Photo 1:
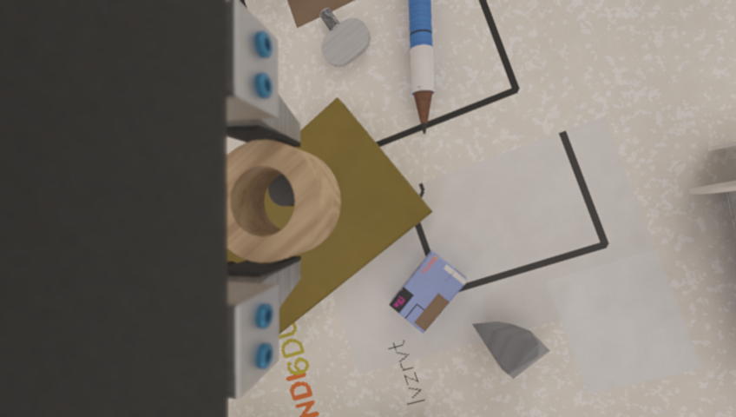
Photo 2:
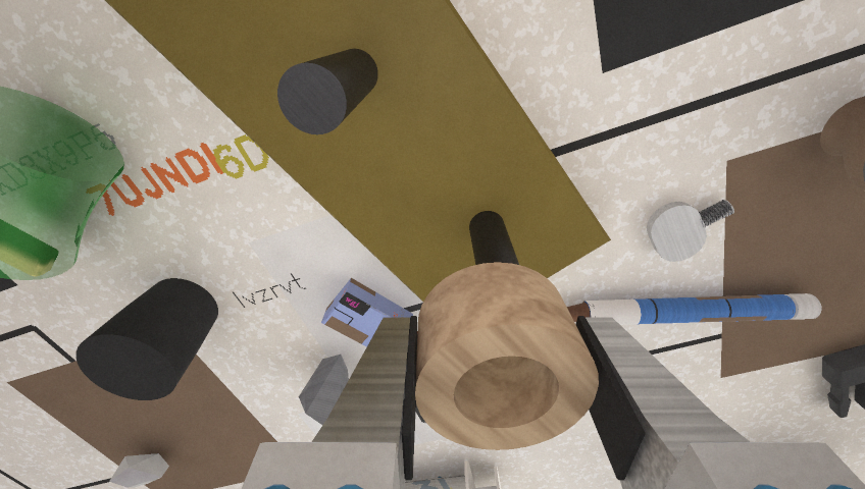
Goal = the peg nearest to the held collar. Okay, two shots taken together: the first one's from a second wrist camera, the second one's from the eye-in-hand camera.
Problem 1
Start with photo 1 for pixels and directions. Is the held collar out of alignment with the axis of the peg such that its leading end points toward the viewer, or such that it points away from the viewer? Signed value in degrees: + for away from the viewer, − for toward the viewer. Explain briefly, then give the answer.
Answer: Leading end at (291, 201)
10 mm back along its center line: (277, 201)
If it were straight, that would be at (278, 201)
The difference has a component of 0.6 px away from the viewer
At about 3.06 px/mm, that's 0.6 / 3.06 = 0.2 mm
Its back end leans asin(0.2 / 10) = 1° that way, so its leading end points toward the viewer
Answer: -1
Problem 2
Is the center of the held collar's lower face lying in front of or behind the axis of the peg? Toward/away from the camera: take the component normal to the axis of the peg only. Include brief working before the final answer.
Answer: Photo 1: leading end at (291, 201), peg at (284, 189)
Photo 2: leading end at (490, 323), peg at (509, 313)
Let g be the gap along the axis, d the offset away from photo 1's camera, and s the offset downward in photo 1
s ≈ 4.1 mm
In photo 1 it looks -2.7 mm out along the axis: 0.41 g + 0.91 d - 0.04 s = -2.7
In photo 2 it looks 1.4 mm out along the axis: 0.66 g - 0.71 d - 0.25 s = 1.4
Solving: g = 0.5 mm, d = -3.0 mm
Answer: In front
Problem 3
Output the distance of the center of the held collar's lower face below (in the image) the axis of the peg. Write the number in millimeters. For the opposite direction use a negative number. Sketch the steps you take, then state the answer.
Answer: Leading end at (291, 201), peg at (284, 189)
Gap along the axis ≈ 0.5 mm
Pushed straight on, it lands at (292, 201)
Its miss has a component of 12.4 px toward the bottom of the picture
Scale that way ≈ 3.0 px/mm
Offset = 12.4 / 3.0 = 4.1 mm
Answer: 4.1
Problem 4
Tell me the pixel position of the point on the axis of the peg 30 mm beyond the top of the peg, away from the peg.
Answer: (234, 185)
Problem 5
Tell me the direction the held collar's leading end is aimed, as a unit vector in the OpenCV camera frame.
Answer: [0.21, -0.01, 0.98]
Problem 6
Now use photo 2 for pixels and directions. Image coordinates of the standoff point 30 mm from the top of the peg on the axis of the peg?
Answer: (542, 433)
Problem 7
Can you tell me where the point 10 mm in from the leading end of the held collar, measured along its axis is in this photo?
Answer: (497, 355)
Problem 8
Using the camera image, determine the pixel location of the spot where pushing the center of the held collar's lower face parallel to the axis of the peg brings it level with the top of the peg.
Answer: (490, 322)
